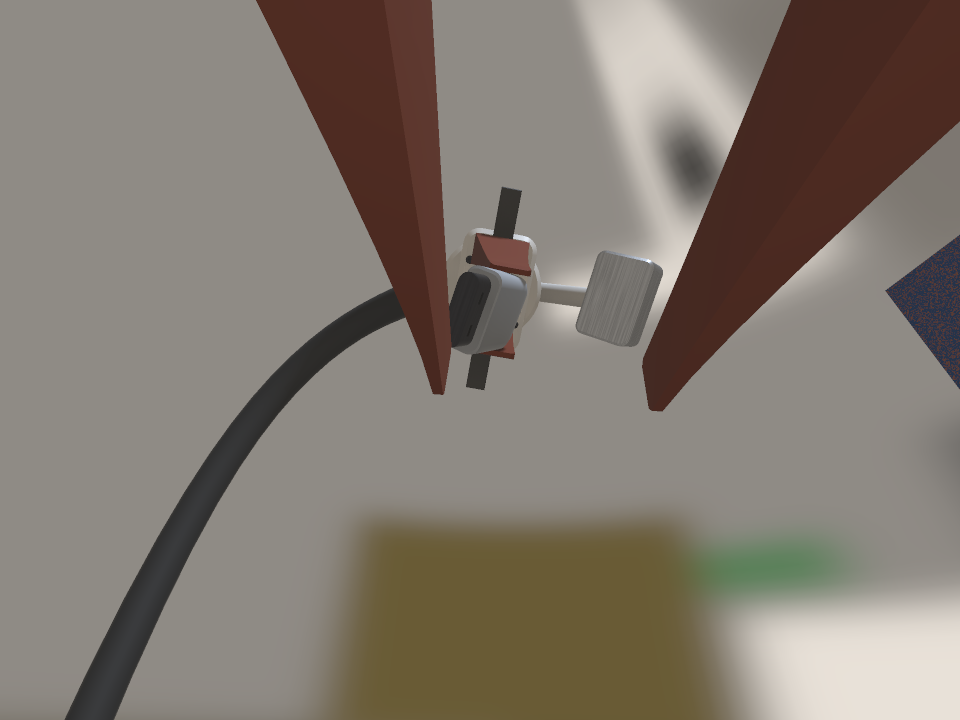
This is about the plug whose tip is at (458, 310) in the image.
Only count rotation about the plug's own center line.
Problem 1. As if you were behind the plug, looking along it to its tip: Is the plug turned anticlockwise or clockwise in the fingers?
anticlockwise

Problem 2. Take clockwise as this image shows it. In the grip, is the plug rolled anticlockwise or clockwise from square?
clockwise

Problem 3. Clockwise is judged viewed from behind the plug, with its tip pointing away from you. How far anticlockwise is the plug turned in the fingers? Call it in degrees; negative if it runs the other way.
10
